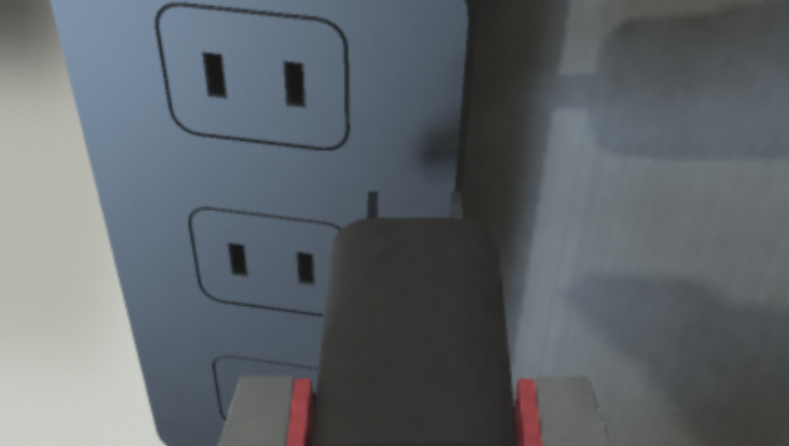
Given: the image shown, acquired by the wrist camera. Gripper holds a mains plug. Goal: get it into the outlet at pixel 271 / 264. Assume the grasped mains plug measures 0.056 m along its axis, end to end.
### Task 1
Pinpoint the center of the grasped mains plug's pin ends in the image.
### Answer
[414, 205]
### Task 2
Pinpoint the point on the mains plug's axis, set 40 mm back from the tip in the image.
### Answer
[414, 409]
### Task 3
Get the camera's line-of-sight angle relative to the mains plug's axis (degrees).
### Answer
39°
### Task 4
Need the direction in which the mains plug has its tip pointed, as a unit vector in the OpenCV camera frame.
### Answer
[0.00, -0.67, 0.74]
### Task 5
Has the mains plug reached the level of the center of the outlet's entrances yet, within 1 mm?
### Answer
no
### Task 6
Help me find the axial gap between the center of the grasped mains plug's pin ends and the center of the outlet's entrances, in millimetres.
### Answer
8.2 mm
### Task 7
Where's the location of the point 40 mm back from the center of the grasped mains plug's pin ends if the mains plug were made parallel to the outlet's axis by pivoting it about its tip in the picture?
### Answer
[365, 405]
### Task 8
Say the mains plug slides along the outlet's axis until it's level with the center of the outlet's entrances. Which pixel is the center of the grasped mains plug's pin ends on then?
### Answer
[422, 174]
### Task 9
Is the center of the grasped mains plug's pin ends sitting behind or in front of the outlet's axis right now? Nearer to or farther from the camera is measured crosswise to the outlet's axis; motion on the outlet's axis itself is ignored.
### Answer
in front
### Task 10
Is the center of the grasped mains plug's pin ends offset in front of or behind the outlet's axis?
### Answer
in front
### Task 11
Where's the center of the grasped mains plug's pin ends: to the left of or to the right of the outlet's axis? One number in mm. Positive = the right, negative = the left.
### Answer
+19.6
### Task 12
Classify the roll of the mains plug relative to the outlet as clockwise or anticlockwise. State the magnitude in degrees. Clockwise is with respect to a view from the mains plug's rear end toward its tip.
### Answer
anticlockwise, 2°
